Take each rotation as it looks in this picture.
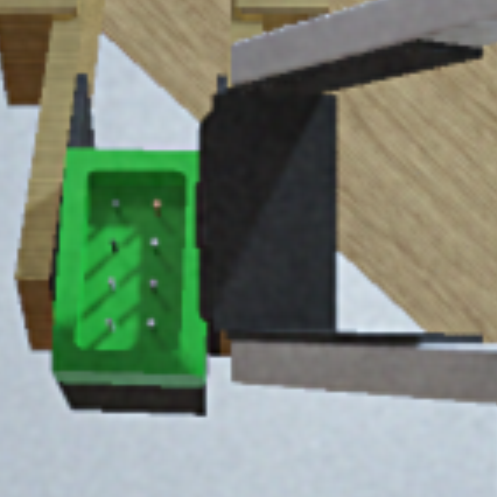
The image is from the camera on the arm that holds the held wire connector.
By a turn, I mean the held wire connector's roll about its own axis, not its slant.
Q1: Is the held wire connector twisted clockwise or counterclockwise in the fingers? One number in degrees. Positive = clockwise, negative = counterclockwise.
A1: 0
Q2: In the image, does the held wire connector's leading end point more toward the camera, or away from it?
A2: away
